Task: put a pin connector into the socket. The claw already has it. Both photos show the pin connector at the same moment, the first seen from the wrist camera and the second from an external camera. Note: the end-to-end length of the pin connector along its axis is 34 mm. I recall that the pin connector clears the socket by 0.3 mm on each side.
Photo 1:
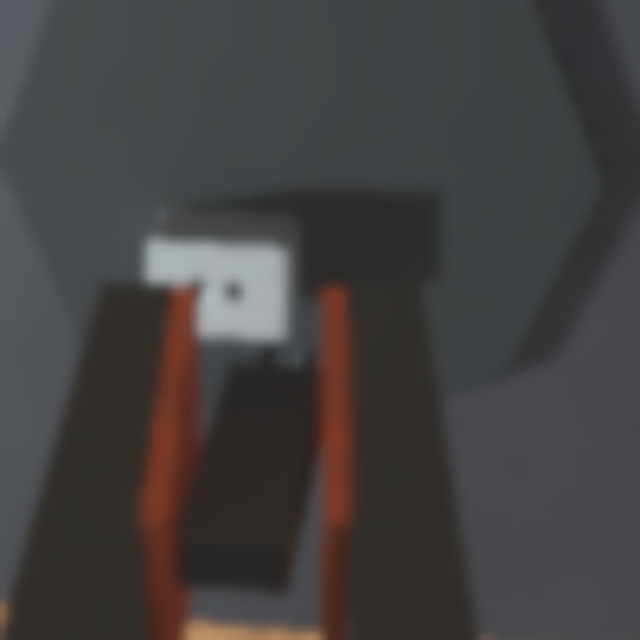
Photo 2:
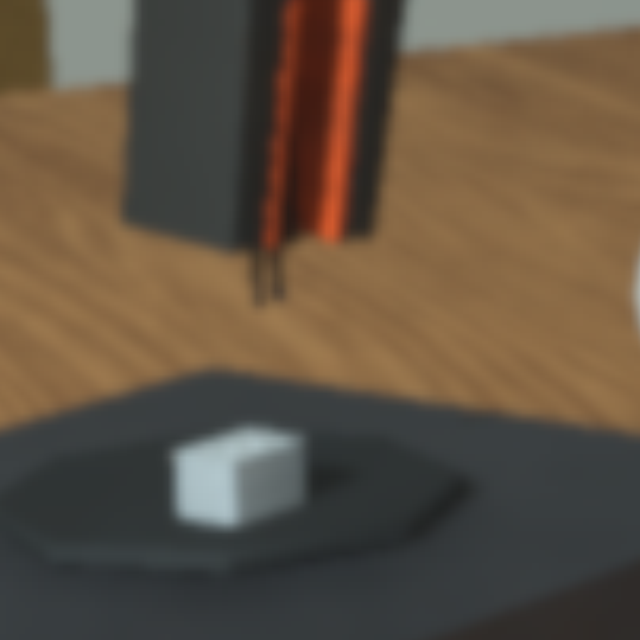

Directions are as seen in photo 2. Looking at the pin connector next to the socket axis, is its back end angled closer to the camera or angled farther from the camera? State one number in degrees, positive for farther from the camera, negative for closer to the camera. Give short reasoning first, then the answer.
If it were straight, the pin connector would be seen about 78° from end-on
It's seen about 80° from end-on
Its back end leans 80 - 78 = 2° farther from the camera, so its tip points closer to the camera
So: 2
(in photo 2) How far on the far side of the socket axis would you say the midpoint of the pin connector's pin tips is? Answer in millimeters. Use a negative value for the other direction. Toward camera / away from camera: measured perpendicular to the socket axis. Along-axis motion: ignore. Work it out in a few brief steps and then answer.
Photo 2: tip at (269, 303), socket at (239, 446)
Photo 1: tip at (288, 352), socket at (216, 290)
Let g be the gap along the axis, d the offset away from photo 2's camera, and s the offset to the right in photo 2
s ≈ 4.5 mm
In photo 2 it looks 16.8 mm out along the axis: 0.97 g + 0.24 d = 16.8
In photo 1 it looks 2.8 mm out along the axis: 0.47 g - 0.79 d + 0.4 s = 2.8
Solving: g = 15.4 mm, d = 7.9 mm
So: 7.9
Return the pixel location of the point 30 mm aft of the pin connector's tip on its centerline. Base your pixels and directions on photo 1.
(238, 535)
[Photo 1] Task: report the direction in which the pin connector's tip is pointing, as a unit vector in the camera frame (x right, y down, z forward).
[0.12, -0.24, 0.96]
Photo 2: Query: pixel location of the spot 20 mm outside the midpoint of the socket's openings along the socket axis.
(230, 280)
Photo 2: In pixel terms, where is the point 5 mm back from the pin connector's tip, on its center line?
(266, 261)
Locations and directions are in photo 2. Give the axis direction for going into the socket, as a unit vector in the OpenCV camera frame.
[0.07, 0.95, 0.32]
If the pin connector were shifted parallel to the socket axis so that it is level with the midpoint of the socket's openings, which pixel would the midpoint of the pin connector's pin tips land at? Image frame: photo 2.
(275, 428)
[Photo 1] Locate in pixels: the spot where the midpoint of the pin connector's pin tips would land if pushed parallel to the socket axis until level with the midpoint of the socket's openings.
(309, 275)
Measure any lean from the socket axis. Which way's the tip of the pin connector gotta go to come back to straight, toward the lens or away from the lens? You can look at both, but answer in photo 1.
Toward
